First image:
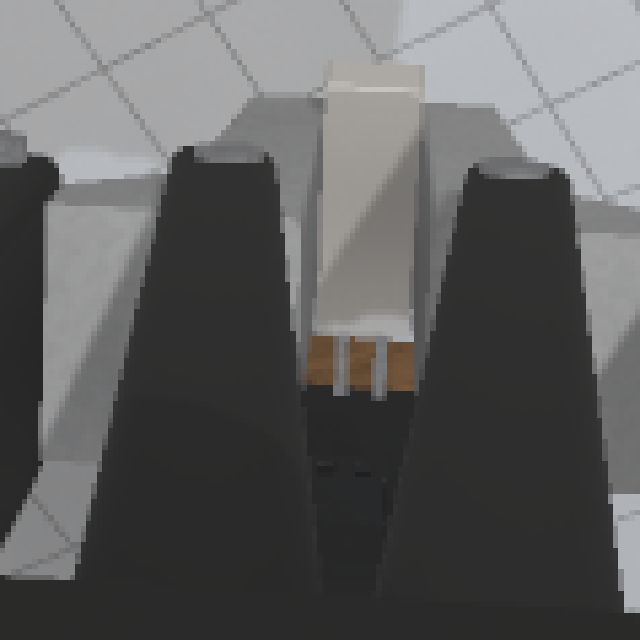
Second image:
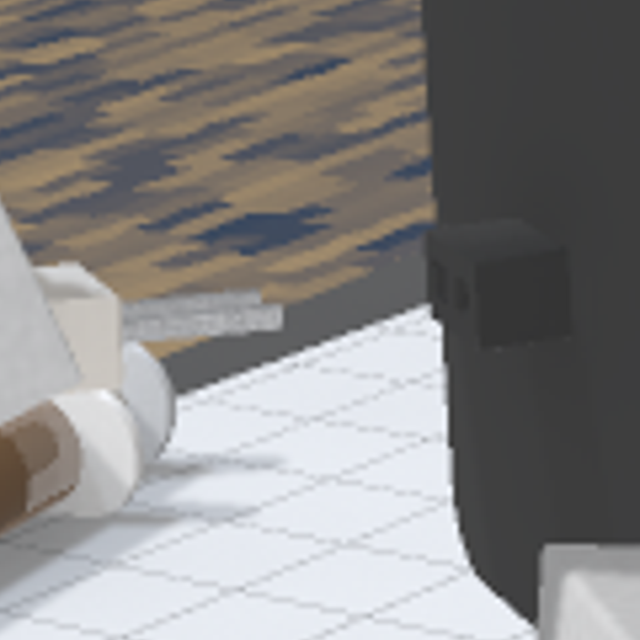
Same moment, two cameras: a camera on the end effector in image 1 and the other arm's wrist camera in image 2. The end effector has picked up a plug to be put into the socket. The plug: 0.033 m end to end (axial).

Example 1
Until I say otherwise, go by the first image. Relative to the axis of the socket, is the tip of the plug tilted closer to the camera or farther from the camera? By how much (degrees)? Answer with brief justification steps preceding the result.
If it were straight, the plug would be seen about 54° from end-on
It's seen about 51° from end-on
Its back end leans 54 - 51 = 3° closer to the camera, so its tip points farther from the camera
Answer: 3° farther

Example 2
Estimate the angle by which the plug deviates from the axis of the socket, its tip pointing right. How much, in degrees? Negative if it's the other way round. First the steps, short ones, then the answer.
Tip at (359, 393)
30 mm back along its center line: (373, 107)
If it were straight, that would be at (375, 97)
The difference has a component of 1.2 px left
At about 12.08 px/mm, that's 1.2 / 12.08 = 0.1 mm
Its back end leans asin(0.1 / 30) = 0° that way
Answer: 0

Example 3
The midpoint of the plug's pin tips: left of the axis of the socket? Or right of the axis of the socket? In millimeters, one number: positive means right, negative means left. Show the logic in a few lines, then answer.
Tip at (359, 393), socket at (343, 470)
Gap along the axis ≈ 8.8 mm
Pushed straight in, it lands at (355, 471)
Its miss has a component of 11.8 px right
Scale that way ≈ 10.83 px/mm
Offset = 11.8 / 10.83 = 1.1 mm
Answer: 1.1
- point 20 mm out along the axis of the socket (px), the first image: (352, 287)
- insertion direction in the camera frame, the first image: [-0.03, 0.87, 0.49]
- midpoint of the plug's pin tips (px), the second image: (268, 308)
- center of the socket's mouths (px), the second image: (451, 290)
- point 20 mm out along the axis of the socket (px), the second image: (48, 350)
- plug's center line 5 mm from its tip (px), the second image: (168, 318)
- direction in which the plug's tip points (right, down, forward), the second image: [0.98, -0.11, 0.16]
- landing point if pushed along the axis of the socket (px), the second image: (443, 282)
